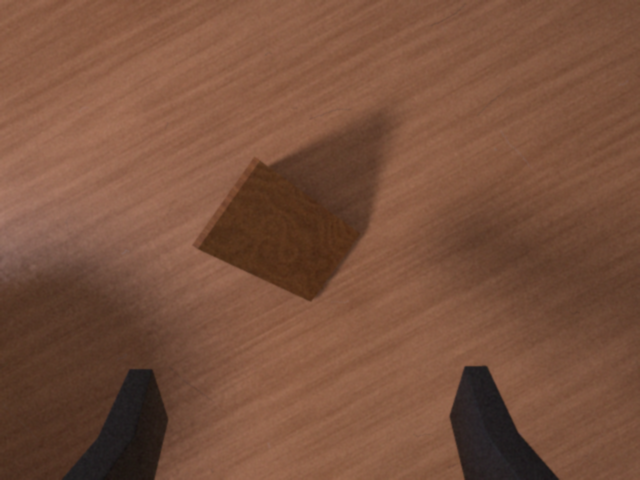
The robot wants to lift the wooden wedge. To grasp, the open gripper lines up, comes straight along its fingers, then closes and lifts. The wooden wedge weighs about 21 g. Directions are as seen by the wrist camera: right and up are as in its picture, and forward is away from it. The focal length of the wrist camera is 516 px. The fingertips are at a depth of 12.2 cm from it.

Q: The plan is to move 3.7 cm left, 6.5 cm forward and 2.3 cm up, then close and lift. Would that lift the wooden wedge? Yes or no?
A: No
